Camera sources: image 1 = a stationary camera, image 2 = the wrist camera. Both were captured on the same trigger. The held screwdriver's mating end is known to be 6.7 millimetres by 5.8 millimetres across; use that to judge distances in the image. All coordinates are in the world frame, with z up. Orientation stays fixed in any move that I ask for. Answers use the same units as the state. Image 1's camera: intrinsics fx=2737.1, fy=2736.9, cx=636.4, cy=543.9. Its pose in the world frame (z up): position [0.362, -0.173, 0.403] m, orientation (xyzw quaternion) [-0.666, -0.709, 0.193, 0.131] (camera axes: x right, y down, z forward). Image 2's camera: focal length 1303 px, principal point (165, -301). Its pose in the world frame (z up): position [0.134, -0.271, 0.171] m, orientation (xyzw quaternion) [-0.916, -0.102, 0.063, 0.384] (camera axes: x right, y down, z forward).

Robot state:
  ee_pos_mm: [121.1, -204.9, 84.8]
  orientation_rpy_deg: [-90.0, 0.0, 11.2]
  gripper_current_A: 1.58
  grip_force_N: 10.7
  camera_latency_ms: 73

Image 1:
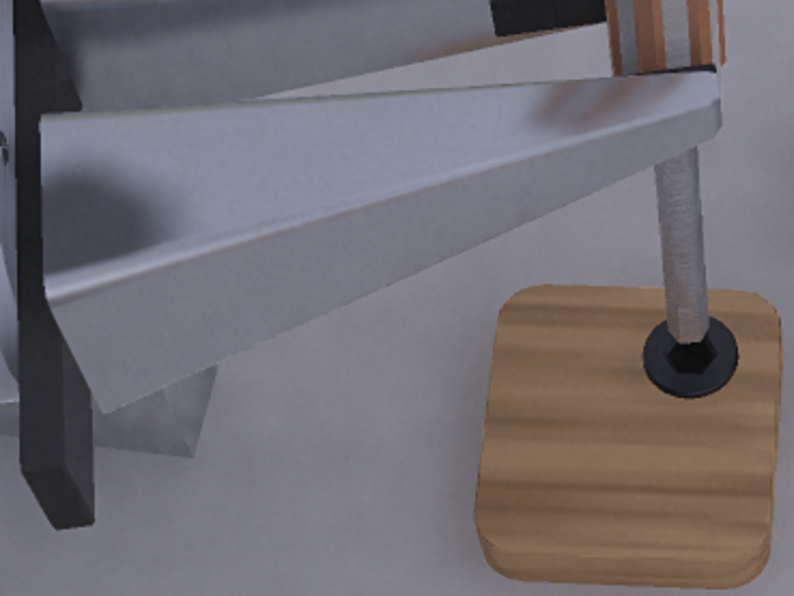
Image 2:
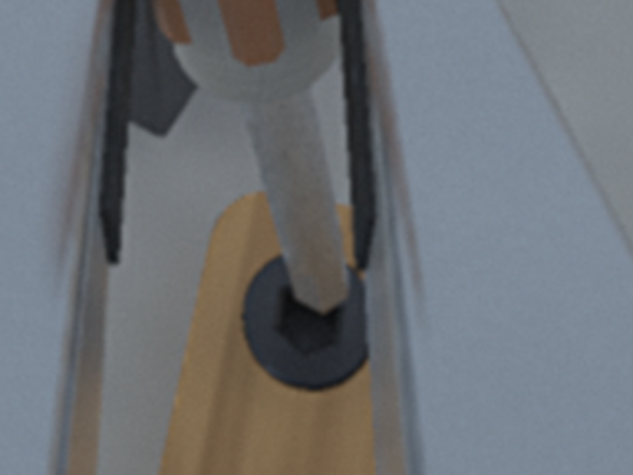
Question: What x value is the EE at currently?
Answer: 121.1
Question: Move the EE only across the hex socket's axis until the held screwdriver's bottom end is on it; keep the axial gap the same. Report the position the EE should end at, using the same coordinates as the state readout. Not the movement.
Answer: [120.1, -205.2, 84.8]
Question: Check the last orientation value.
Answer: [-90.0, 0.0, 11.2]
